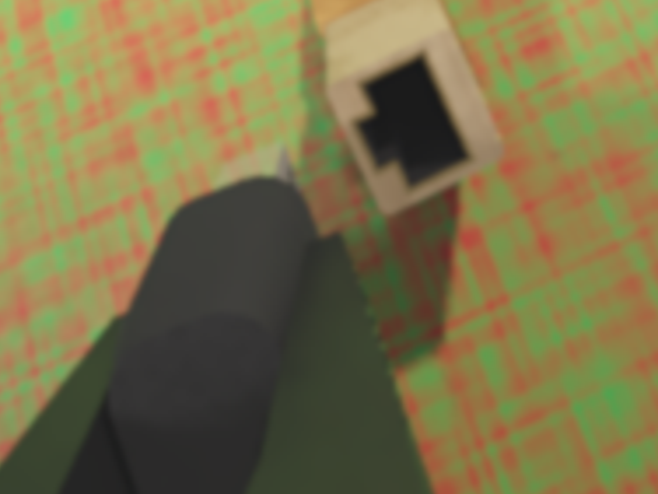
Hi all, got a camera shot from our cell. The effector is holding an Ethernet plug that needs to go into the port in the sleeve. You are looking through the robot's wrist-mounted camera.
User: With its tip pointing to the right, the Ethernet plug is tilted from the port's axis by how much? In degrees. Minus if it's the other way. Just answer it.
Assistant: 4
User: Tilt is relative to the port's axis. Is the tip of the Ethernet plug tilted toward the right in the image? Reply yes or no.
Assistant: yes
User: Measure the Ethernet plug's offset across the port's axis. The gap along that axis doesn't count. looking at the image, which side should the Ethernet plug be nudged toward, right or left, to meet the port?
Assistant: right
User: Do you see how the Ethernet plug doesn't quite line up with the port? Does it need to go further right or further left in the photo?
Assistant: It needs to go further right.
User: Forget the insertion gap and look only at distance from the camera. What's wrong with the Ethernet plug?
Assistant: Too far from the camera.
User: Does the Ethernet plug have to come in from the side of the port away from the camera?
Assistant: Yes
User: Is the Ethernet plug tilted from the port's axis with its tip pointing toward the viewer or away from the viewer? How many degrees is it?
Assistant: 2° away
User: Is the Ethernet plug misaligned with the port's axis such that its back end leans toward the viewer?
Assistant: Yes
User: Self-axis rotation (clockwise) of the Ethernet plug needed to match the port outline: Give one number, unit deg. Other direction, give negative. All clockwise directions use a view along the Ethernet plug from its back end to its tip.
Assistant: -4
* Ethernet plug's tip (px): (273, 205)
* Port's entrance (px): (416, 121)
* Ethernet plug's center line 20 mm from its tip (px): (247, 311)
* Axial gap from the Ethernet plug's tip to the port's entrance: 0.6 mm
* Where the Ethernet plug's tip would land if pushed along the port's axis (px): (273, 202)
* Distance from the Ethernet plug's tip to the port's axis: 16.9 mm
